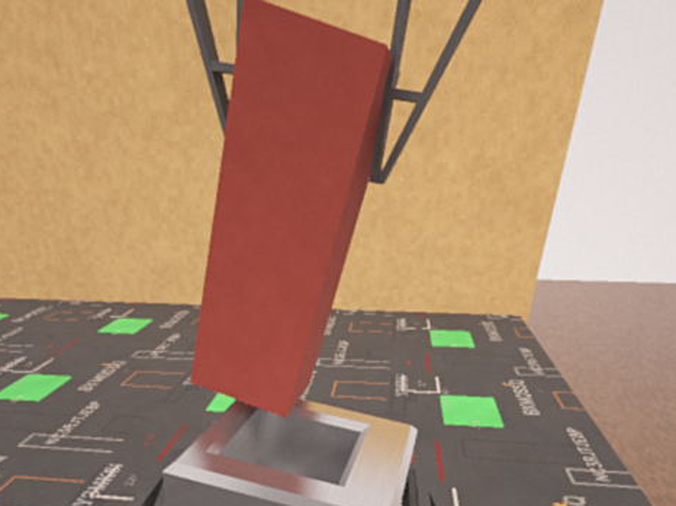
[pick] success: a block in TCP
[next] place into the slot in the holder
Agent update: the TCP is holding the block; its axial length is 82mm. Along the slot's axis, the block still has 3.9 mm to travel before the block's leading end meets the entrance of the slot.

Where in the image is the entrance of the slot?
[294, 436]
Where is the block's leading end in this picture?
[254, 384]
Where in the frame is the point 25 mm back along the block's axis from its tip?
[272, 302]
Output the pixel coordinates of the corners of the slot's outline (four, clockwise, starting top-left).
[259, 401], [362, 425], [338, 481], [216, 449]
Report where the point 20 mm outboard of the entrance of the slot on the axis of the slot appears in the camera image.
[302, 368]
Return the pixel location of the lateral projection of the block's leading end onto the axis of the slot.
[296, 424]
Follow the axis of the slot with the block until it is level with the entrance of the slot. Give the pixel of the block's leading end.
[253, 395]
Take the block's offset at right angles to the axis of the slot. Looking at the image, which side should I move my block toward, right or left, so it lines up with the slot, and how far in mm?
Right, 13.3 mm
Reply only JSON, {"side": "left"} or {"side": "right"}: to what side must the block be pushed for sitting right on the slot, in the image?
{"side": "right"}
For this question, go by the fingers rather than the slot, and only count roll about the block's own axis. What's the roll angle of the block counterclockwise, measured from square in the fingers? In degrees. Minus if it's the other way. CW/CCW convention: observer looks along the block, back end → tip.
2
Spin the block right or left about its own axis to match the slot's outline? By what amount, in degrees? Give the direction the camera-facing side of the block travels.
Left, 2°
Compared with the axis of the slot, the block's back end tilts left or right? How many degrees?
Right, 9°
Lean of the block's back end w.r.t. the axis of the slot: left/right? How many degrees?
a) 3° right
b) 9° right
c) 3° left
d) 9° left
b
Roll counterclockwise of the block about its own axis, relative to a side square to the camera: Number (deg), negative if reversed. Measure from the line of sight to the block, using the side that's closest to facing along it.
-14
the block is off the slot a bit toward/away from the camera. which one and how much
away, 24.0 mm
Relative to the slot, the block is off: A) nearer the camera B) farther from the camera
B
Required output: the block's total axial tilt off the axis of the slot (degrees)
9°
